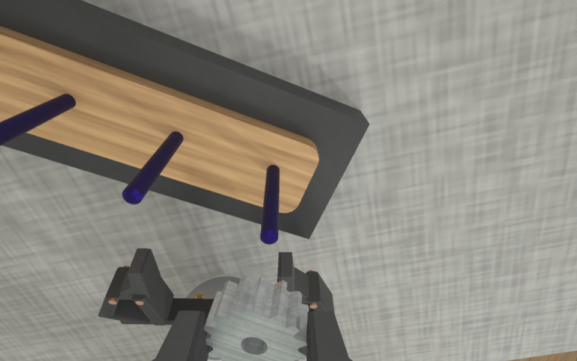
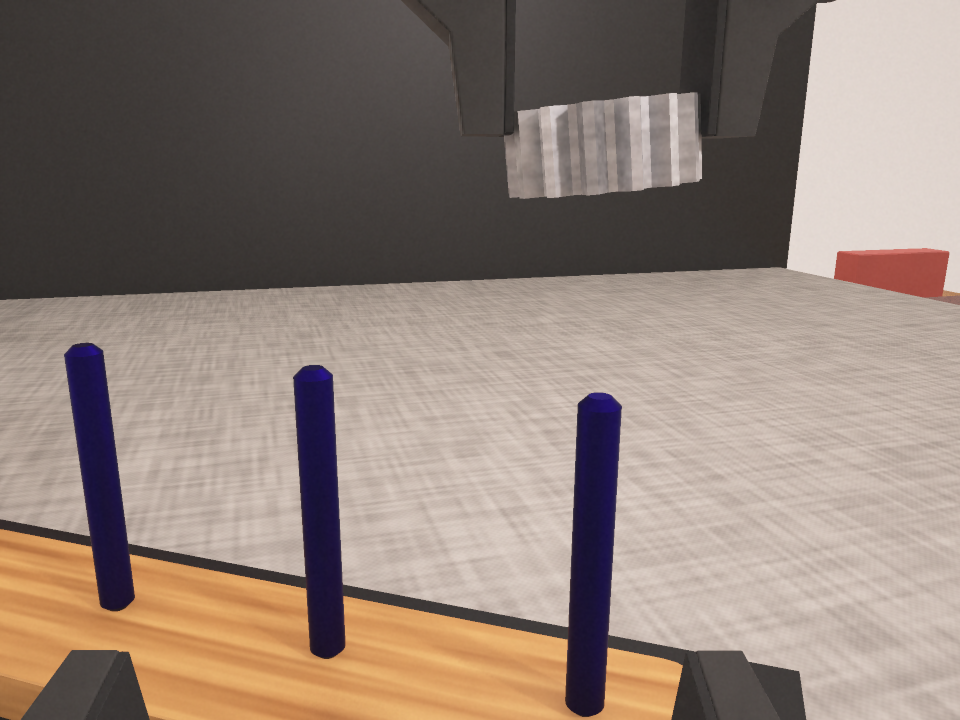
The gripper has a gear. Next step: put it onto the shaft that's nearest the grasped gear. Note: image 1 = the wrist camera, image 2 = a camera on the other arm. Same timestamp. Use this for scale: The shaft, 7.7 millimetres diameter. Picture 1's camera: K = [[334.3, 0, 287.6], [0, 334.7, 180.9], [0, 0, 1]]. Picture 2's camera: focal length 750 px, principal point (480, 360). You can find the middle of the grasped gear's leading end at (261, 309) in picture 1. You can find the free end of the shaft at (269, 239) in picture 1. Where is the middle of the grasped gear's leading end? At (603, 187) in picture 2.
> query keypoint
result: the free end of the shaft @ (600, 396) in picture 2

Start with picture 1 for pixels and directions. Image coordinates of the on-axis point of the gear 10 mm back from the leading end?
(255, 337)

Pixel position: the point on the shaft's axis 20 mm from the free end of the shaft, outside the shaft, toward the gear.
(267, 274)

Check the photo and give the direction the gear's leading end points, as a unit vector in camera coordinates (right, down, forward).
[0.09, -0.48, 0.87]

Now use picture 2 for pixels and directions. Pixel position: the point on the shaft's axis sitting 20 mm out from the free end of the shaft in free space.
(605, 283)

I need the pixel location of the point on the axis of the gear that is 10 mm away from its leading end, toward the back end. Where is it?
(600, 124)

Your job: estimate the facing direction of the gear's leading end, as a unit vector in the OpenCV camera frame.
[0.10, 0.96, 0.26]

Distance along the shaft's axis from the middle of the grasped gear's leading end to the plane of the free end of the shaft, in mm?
35.7 mm

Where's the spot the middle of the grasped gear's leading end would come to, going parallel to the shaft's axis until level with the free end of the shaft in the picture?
(593, 395)

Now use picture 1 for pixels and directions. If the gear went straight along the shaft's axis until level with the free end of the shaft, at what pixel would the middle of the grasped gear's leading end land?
(266, 239)

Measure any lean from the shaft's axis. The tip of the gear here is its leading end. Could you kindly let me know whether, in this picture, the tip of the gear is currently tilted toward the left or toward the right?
The tip is tilted toward the right.

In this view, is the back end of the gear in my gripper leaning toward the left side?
Yes

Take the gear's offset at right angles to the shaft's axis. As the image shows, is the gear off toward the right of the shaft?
No
